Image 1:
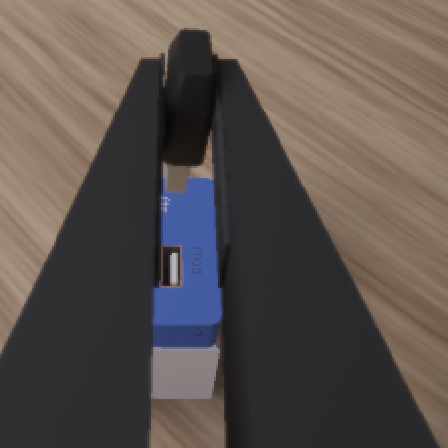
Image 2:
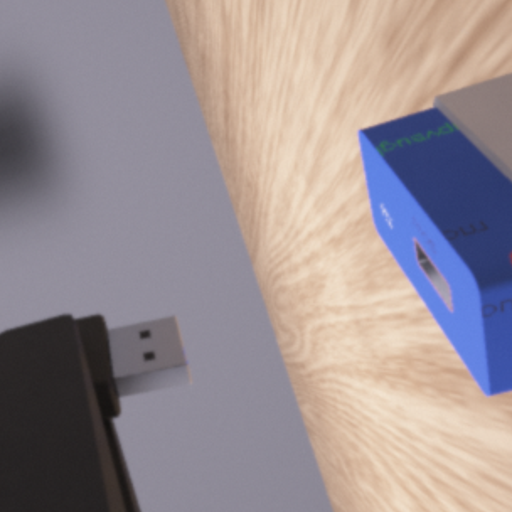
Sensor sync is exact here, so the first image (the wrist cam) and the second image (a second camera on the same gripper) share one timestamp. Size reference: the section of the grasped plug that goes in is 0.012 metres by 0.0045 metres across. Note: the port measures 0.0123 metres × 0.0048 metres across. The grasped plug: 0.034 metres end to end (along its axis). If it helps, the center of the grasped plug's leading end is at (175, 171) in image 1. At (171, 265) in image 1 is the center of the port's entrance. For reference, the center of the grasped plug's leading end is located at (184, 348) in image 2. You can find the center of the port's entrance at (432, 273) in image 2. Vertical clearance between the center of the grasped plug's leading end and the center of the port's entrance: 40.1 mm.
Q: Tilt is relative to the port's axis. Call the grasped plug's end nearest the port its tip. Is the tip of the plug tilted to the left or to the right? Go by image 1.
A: The tip is tilted to the left.
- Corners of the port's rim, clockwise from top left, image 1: (161, 246), (180, 246), (180, 286), (161, 286)
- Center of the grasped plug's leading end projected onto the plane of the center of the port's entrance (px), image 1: (171, 272)
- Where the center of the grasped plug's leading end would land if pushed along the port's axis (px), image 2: (437, 280)
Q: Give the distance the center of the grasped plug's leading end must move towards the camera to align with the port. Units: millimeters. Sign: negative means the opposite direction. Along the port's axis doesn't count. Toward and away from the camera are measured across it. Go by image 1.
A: -1.9
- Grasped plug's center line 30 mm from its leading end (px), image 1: (193, 66)
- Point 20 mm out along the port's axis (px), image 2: (304, 308)
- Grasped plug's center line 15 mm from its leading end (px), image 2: (94, 366)
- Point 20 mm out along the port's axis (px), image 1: (173, 219)
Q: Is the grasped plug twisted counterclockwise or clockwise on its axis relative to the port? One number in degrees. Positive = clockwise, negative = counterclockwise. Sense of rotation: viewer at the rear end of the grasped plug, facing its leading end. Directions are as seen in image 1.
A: 0
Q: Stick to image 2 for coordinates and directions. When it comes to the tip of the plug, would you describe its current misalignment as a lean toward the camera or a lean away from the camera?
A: Away
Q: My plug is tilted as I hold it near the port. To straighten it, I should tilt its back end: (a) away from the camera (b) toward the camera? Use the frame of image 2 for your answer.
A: a
